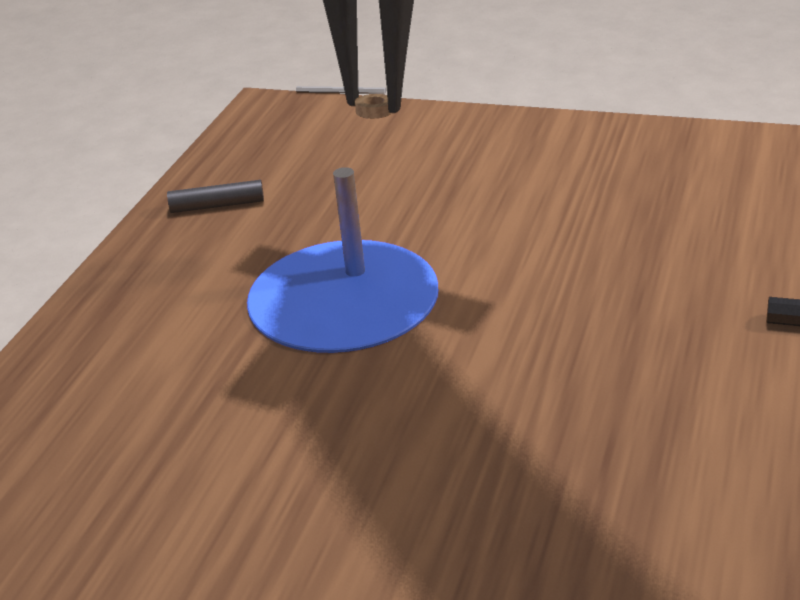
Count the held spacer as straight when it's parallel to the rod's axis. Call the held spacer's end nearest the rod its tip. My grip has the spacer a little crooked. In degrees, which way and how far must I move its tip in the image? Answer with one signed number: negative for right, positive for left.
-3°

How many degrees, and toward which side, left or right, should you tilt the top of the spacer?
3 degrees, left

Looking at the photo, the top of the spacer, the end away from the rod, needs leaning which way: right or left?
left

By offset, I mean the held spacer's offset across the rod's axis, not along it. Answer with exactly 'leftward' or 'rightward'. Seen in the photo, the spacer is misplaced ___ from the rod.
rightward

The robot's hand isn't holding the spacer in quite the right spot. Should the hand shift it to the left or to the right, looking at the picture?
It should shift it to the left.

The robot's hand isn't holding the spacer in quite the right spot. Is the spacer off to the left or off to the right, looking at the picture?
It's off to the right.

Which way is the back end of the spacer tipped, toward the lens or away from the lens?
Away from the lens

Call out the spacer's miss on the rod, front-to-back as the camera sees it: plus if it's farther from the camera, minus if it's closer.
+28.2 mm

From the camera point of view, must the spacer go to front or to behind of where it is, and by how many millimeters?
To front, 28.2 mm

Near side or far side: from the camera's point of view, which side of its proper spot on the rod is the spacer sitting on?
Far side
